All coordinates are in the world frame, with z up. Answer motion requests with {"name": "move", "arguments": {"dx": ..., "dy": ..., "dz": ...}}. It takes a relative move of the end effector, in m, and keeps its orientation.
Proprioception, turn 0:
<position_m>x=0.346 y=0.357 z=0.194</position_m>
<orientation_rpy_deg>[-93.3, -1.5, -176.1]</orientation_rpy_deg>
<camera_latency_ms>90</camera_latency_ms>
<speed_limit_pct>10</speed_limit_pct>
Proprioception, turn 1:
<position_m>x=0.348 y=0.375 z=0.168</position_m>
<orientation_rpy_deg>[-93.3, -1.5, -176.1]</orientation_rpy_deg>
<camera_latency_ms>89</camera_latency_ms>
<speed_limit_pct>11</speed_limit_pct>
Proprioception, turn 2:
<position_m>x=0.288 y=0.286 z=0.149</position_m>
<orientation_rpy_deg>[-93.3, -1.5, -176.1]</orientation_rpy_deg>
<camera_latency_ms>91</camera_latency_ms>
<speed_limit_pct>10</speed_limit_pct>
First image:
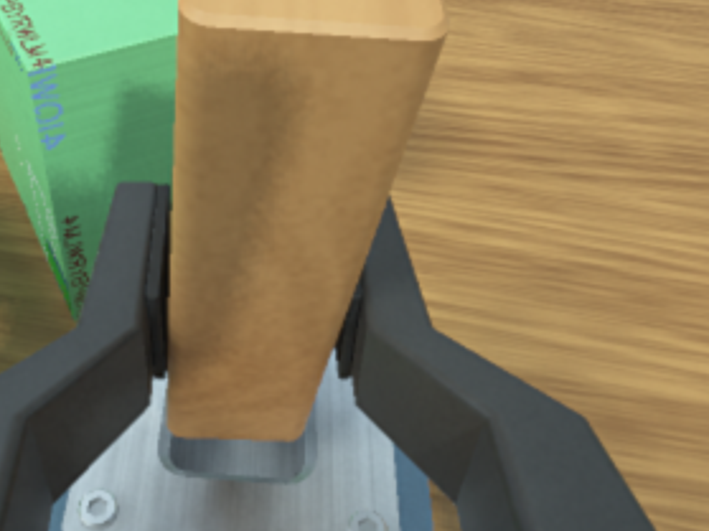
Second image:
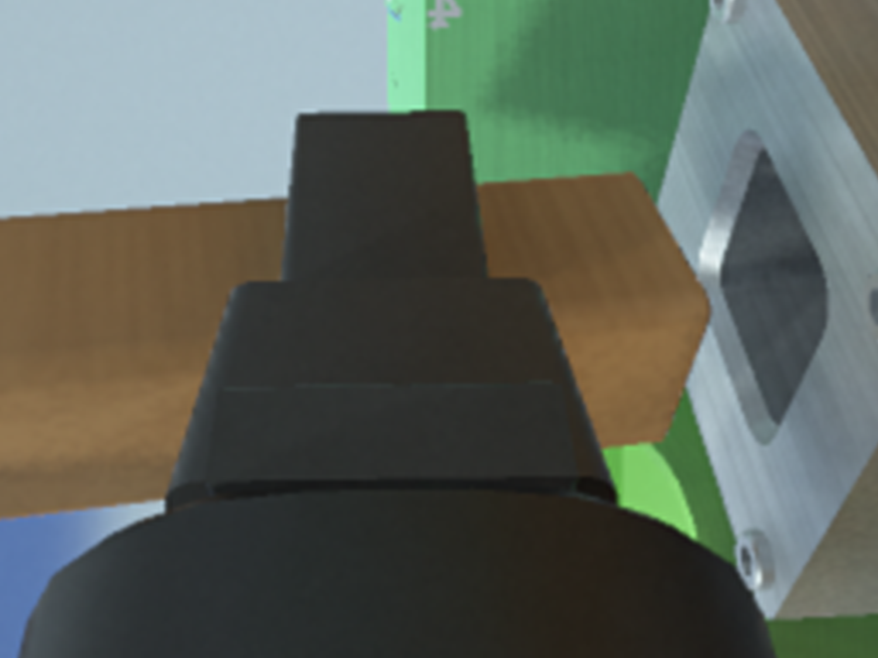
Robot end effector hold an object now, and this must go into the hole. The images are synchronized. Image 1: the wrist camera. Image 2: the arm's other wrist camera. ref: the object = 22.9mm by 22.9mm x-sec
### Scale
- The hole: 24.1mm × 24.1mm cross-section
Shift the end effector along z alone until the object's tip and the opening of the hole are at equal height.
{"name": "move", "arguments": {"dx": 0.000, "dy": 0.000, "dz": -0.012}}

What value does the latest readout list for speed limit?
10%
